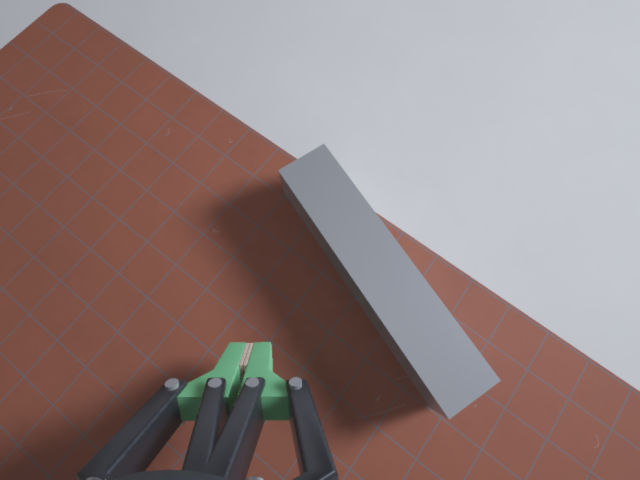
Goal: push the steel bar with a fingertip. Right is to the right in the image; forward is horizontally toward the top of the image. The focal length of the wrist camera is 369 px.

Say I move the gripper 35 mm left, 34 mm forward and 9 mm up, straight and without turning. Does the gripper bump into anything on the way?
No.
